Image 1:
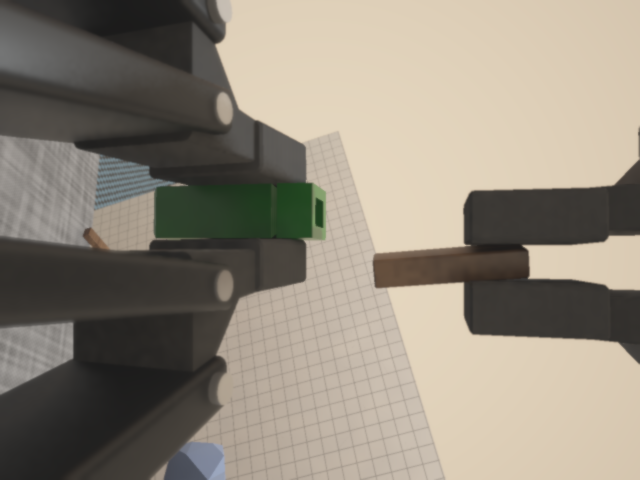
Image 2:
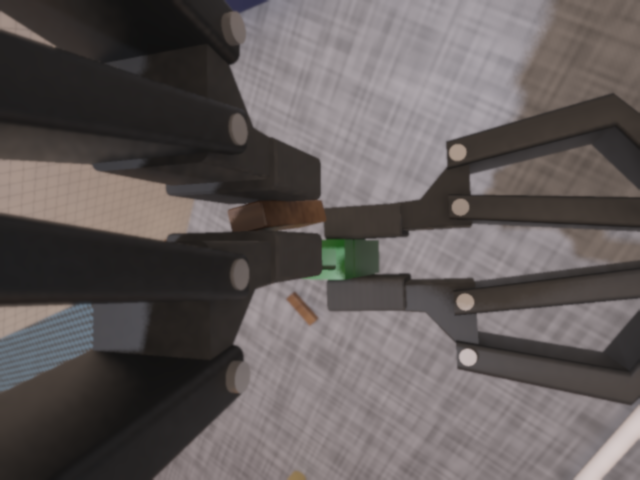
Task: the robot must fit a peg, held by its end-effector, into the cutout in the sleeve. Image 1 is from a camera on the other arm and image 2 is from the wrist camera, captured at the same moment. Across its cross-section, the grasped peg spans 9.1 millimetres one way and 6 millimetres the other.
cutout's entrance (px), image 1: [319, 213]
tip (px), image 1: [374, 270]
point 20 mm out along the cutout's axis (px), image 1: [410, 212]
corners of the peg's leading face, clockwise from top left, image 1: [373, 252], [375, 279], [374, 289], [372, 260]
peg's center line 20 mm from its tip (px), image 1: [471, 263]
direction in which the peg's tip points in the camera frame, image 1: [-0.98, 0.08, 0.15]
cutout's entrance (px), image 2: [320, 259]
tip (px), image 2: [310, 214]
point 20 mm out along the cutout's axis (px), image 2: [290, 261]
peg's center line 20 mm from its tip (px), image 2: [271, 216]
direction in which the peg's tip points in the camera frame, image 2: [0.43, -0.08, 0.90]
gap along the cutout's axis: 12.4 mm
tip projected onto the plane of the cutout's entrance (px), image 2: [327, 216]
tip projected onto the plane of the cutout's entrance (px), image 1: [317, 269]

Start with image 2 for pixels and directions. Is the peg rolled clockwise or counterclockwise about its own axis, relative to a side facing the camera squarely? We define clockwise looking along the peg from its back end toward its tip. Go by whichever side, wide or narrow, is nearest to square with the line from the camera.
counterclockwise

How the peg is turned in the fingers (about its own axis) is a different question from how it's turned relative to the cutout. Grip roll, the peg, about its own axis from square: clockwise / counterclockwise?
counterclockwise

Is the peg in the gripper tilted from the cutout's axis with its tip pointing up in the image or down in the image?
up

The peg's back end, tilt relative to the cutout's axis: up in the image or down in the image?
down

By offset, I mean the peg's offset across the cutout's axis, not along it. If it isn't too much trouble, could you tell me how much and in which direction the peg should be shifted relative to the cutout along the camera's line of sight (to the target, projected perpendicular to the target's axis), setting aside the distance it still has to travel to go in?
1.7 mm away from the camera

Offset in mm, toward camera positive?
1.7 mm

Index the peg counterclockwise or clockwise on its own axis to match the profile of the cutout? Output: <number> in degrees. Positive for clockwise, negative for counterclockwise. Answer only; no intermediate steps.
10.9

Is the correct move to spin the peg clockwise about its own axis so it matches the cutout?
yes

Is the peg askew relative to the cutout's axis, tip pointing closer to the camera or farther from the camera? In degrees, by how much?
2.4° closer

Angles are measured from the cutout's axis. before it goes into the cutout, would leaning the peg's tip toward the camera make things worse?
yes

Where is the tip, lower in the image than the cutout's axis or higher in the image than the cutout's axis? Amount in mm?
12.6 mm higher

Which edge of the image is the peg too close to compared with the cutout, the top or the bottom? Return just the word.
top

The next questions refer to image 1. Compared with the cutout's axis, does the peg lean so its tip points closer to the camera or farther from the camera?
closer

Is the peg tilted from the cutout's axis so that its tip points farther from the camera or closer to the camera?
closer
